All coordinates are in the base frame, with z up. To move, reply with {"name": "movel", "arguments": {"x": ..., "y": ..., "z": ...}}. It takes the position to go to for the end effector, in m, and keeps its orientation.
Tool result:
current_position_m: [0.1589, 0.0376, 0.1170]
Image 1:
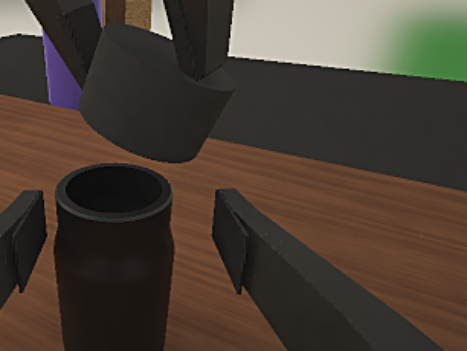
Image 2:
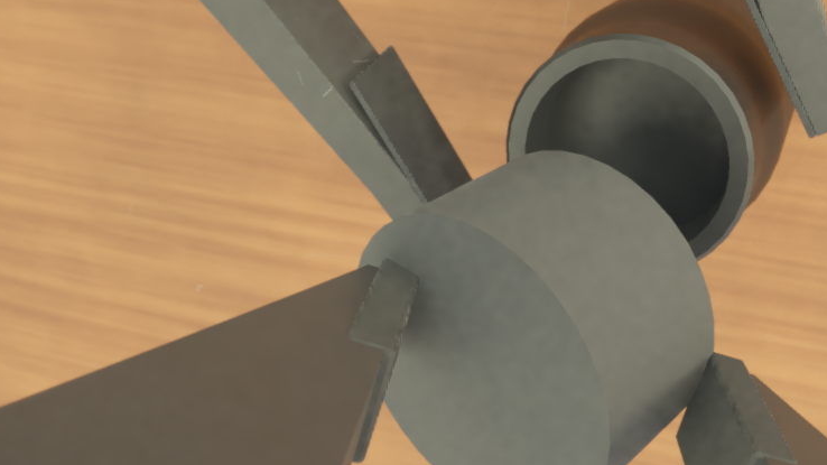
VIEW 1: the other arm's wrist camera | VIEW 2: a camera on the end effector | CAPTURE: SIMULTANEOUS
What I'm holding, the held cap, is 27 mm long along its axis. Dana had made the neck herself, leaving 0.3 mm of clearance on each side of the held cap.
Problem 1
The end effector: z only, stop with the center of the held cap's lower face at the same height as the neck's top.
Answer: {"name": "movel", "arguments": {"x": 0.1589, "y": 0.0376, "z": 0.0981}}
